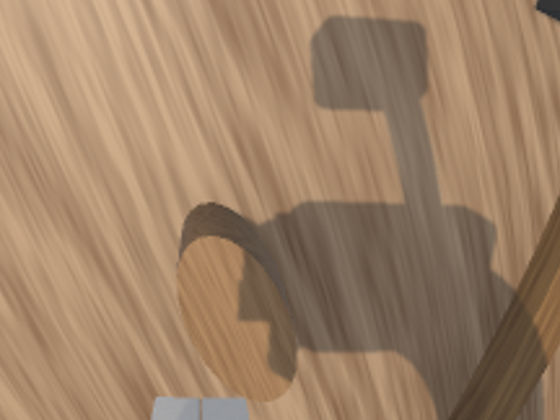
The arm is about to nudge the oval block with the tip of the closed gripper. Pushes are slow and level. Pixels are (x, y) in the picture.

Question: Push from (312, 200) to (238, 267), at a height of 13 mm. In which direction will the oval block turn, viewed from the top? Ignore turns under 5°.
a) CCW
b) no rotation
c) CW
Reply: a
